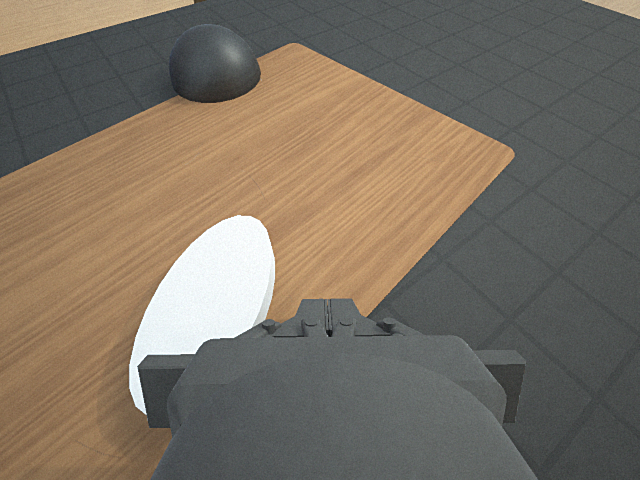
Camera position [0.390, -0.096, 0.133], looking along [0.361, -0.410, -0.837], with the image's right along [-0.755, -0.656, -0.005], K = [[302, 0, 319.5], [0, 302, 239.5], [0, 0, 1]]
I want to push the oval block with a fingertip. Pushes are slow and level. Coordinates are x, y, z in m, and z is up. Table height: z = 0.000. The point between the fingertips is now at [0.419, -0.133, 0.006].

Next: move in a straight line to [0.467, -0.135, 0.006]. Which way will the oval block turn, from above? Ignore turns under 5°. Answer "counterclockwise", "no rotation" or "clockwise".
counterclockwise
